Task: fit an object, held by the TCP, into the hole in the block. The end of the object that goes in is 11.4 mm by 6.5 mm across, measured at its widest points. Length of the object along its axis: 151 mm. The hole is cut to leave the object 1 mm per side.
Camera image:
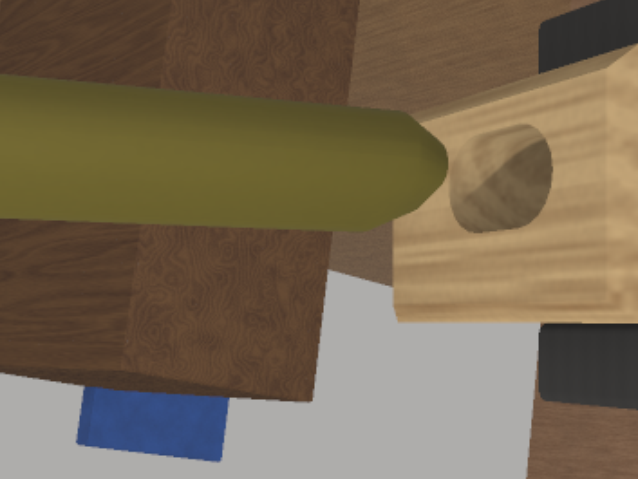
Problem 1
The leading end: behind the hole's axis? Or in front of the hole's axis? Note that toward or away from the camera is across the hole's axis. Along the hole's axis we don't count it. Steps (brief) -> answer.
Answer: Leading end at (423, 176), hole at (497, 180)
Gap along the axis ≈ 9.3 mm
Pushed straight in, it lands at (518, 182)
Its miss has a component of 21.5 px toward the viewer
Scale that way ≈ 7.85 px/mm
Offset = 21.5 / 7.85 = 2.7 mm
Answer: in front
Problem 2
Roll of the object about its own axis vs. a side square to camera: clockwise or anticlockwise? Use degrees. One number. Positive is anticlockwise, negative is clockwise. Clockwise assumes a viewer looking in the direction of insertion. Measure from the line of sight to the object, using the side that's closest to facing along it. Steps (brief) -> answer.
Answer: Across its leading end, its midline runs from (416, 155) to (429, 197)
Square to the camera, that would run from (425, 150) to (420, 201)
So it's rolled about 35° anticlockwise
Answer: 35
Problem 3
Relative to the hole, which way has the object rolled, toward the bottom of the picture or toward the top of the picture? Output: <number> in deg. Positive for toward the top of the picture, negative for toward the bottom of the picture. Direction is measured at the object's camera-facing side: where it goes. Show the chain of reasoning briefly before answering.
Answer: Across its leading end, its midline runs from (416, 155) to (429, 197)
Matched to the hole, that would run from (423, 151) to (423, 201)
So it's rolled about 25° toward the top of the picture
Answer: 25
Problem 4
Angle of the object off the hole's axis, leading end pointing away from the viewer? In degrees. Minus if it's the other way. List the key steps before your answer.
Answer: If it were straight, the object would be seen about 56° from end-on
It's seen about 56° from end-on
Its rear end leans 56 - 56 = 0°
Answer: 0
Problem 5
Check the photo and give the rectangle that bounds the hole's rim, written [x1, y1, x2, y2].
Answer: [449, 124, 552, 232]
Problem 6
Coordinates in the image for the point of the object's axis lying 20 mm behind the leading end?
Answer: (185, 160)
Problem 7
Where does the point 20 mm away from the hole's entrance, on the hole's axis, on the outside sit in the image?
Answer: (284, 166)
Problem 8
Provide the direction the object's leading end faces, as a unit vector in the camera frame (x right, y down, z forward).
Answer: [0.92, 0.00, 0.39]
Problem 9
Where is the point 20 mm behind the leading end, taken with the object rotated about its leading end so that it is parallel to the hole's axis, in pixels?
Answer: (185, 160)
